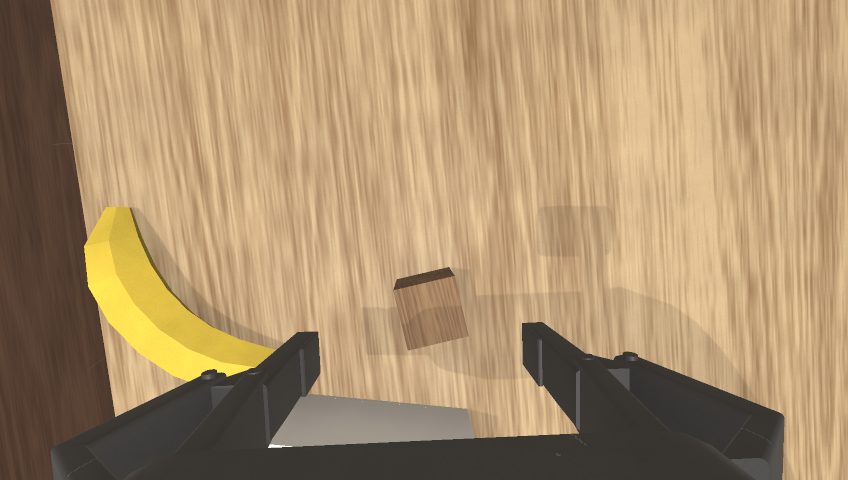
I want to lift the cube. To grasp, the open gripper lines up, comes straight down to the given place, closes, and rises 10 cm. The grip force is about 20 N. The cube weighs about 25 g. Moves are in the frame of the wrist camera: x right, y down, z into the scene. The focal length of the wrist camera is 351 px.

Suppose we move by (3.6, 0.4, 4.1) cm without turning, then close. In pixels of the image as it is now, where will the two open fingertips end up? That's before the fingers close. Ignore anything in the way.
(401, 336) and (563, 329)

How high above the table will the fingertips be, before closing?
1.9 cm

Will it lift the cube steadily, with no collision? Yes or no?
No

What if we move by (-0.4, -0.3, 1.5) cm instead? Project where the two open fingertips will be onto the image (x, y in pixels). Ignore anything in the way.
(320, 338) and (506, 330)
